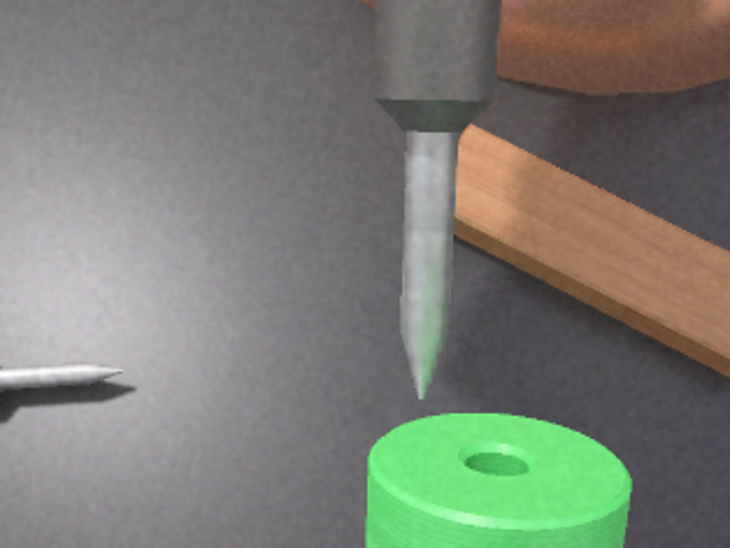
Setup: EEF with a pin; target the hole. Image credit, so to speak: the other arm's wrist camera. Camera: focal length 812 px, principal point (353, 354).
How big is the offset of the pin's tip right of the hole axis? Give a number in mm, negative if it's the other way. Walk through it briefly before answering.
Leading end at (421, 398), hole at (497, 458)
Gap along the axis ≈ 0.2 mm
Pushed straight in, it lands at (421, 400)
Its miss has a component of 78.5 px left
Scale that way ≈ 15.33 px/mm
Offset = 78.5 / 15.33 = 5.1 mm
=> -5.1
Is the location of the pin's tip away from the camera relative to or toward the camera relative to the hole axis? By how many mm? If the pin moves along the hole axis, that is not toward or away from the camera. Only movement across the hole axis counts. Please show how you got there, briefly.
Leading end at (421, 398), hole at (497, 458)
Gap along the axis ≈ 0.2 mm
Pushed straight in, it lands at (421, 400)
Its miss has a component of 51.8 px away from the camera
Scale that way ≈ 5.84 px/mm
Offset = 51.8 / 5.84 = 8.9 mm
=> Away, 8.9 mm
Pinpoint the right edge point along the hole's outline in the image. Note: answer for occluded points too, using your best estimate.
(529, 461)
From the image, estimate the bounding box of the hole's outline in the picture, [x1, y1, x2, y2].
[465, 445, 529, 472]
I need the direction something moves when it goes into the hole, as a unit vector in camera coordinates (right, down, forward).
[-0.02, 0.95, 0.31]
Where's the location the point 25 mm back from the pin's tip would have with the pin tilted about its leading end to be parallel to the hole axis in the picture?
(440, 21)
